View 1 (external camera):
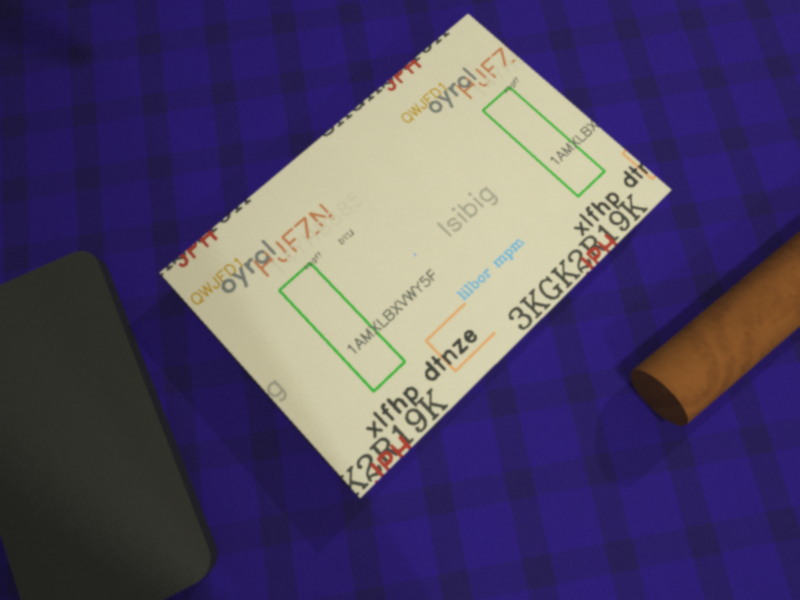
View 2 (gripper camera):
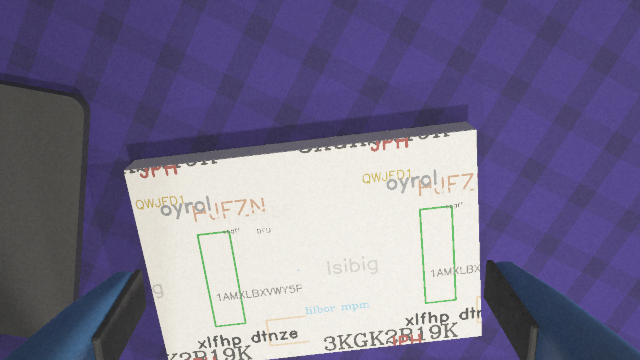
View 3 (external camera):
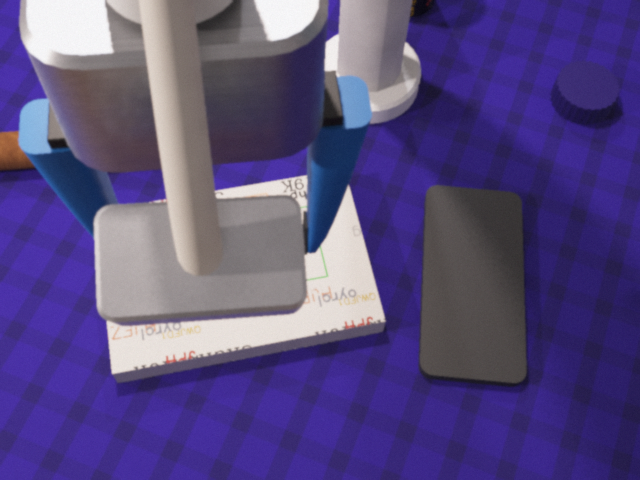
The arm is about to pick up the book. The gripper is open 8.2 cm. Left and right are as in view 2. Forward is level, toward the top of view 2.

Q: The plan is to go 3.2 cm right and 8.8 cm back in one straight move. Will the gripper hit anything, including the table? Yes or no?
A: No
